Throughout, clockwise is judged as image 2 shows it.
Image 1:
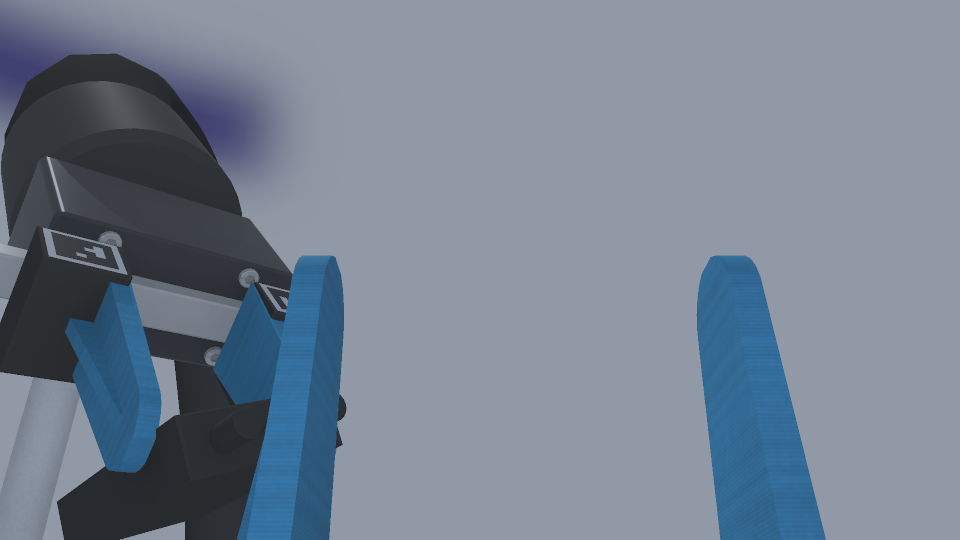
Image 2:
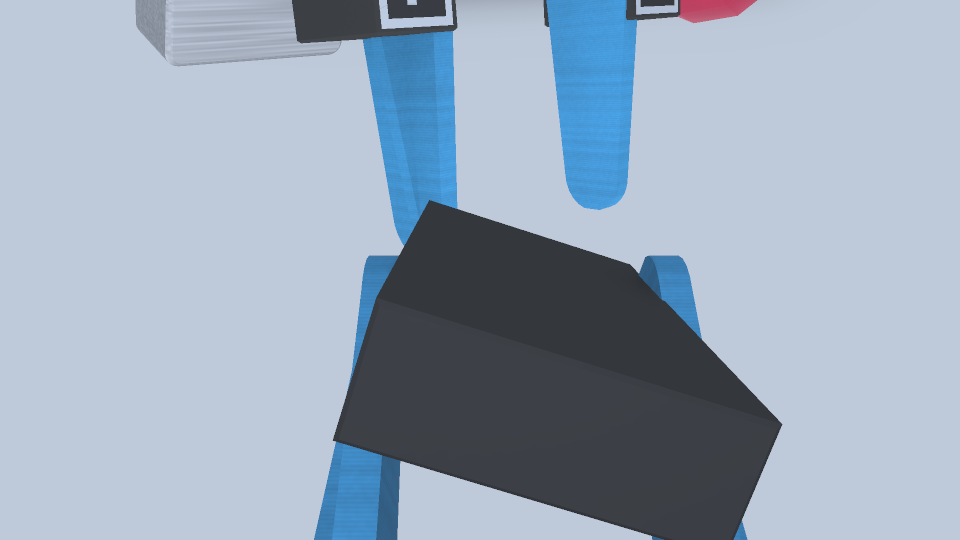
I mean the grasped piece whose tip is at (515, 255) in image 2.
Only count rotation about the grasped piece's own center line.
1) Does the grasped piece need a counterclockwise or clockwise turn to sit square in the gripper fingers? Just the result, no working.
counterclockwise
